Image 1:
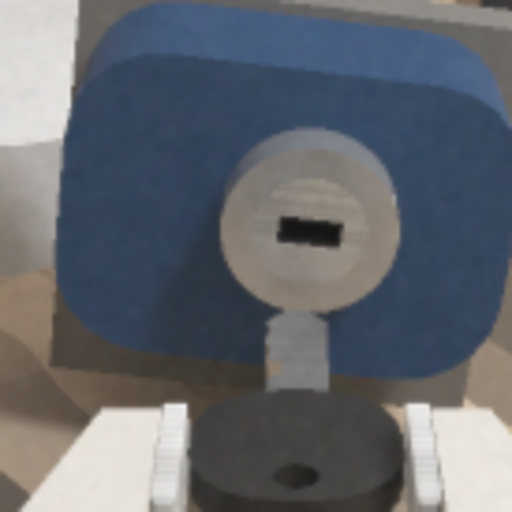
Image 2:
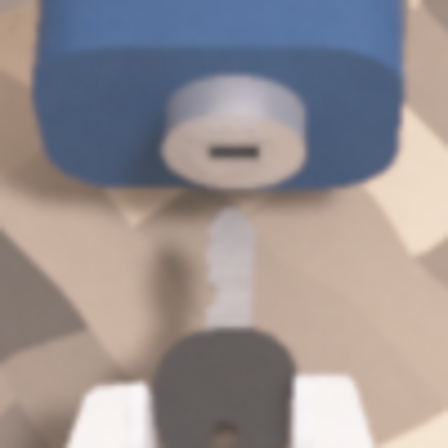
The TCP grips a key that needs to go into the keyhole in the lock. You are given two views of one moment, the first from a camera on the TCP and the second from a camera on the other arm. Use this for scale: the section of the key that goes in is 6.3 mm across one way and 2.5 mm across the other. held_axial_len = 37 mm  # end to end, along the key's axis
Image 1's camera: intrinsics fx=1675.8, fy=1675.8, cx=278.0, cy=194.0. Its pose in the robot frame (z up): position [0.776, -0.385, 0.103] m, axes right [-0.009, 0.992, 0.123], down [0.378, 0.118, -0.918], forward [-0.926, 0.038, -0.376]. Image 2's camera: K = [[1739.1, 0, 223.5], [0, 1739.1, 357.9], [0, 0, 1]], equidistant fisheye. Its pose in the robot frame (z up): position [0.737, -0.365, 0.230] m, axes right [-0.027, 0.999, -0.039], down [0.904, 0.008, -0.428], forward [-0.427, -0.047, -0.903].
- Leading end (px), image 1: (296, 320)
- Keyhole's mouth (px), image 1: (310, 232)
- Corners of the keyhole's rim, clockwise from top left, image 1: (279, 215), (344, 222), (340, 249), (276, 241)
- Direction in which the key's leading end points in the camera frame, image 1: [0.01, -0.38, 0.93]
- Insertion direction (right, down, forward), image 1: [0.01, -0.38, 0.93]
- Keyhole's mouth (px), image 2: (234, 152)
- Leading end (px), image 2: (231, 213)
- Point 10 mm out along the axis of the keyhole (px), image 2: (232, 216)
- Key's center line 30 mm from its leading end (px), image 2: (226, 415)
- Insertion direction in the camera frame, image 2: [0.03, -0.90, 0.43]
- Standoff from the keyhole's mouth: 5 mm
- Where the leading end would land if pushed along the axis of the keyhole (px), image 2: (232, 183)
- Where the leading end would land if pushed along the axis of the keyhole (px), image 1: (296, 300)
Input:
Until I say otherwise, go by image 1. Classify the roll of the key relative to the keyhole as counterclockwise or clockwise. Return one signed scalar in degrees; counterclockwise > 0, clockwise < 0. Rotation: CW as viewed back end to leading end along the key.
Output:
7
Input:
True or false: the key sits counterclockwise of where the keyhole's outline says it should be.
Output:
True.
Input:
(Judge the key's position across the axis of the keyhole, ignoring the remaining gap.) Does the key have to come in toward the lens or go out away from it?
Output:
in
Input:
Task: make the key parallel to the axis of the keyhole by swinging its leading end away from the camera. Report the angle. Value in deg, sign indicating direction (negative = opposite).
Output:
0
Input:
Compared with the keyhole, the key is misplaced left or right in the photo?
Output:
Left
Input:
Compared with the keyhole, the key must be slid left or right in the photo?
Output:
Right
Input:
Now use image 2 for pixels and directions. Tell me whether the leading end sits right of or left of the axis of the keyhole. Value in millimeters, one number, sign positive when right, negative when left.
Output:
0
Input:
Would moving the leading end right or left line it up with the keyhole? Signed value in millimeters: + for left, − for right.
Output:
0
